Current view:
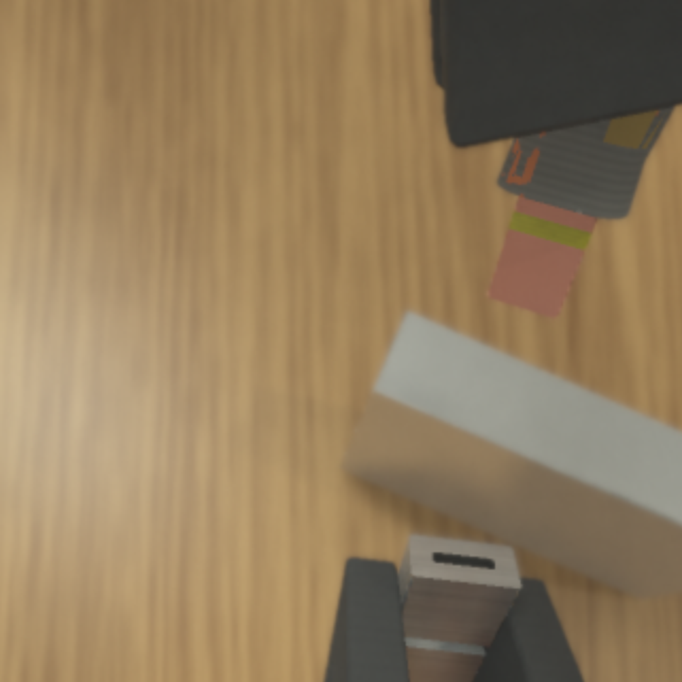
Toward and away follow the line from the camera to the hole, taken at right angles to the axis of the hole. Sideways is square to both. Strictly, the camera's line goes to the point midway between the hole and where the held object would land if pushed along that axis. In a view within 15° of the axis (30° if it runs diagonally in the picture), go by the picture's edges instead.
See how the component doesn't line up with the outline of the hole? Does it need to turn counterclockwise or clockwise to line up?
counterclockwise
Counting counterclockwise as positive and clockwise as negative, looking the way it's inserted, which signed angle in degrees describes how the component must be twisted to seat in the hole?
22°
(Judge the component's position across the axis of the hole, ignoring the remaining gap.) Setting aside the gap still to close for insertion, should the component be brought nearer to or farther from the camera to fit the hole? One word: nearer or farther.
nearer
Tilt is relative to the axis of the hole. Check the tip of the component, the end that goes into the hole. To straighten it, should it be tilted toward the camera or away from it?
Toward the camera
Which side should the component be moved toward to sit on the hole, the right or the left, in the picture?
right
